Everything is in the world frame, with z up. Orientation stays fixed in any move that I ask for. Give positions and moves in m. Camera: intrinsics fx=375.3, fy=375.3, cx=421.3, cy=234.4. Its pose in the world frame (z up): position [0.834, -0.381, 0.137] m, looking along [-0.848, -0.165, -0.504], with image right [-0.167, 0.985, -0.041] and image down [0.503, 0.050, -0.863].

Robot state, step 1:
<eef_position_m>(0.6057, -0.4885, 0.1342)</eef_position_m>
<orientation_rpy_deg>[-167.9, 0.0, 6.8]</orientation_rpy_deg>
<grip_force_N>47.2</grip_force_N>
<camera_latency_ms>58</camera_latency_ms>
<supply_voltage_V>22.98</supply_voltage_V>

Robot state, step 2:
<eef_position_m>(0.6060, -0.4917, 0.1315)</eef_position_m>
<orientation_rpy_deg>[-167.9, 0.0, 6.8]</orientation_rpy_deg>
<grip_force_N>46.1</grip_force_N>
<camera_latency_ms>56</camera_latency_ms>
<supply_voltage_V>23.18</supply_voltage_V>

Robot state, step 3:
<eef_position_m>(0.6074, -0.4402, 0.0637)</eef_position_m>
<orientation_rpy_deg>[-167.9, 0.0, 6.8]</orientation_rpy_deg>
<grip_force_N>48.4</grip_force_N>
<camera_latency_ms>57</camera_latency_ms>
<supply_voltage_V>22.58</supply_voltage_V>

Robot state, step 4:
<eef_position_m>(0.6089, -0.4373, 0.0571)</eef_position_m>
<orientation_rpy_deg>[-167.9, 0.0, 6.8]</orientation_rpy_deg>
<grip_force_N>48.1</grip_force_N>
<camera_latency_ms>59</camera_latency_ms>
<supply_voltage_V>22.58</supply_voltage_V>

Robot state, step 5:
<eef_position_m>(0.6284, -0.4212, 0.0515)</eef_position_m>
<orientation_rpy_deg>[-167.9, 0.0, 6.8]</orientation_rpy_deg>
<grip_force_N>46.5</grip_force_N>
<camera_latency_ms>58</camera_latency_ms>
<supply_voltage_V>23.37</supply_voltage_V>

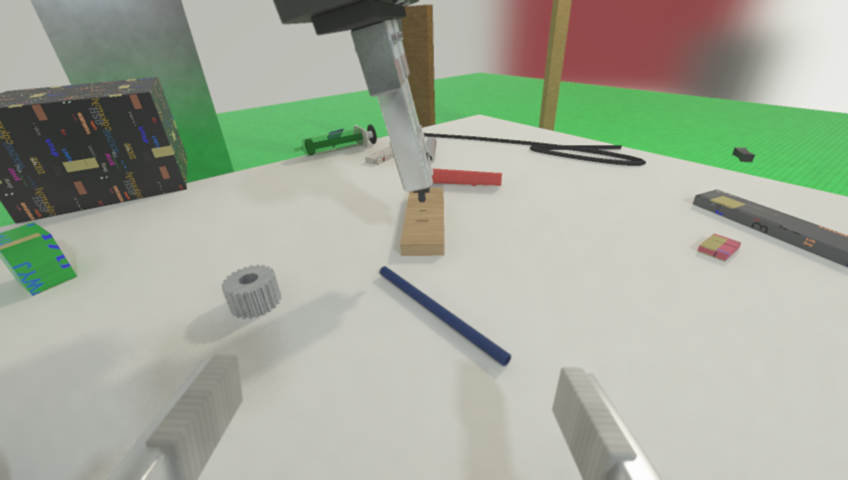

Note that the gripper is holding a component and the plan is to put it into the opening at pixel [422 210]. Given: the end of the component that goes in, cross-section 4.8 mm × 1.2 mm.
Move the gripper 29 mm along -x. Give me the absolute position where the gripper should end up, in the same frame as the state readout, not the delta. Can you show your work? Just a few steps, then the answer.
Now at (0.6284, -0.4212, 0.0515)
Move by (-0.0290, 0.0000, 0.0000)
x: 0.6284 - 0.0290 = 0.5994
y: -0.4212 + 0.0000 = -0.4212
z: 0.0515 + 0.0000 = 0.0515
Final answer: (0.5994, -0.4212, 0.0515)
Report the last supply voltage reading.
23.37 V
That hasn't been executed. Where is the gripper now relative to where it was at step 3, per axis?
(0.0210, 0.0190, -0.0122)
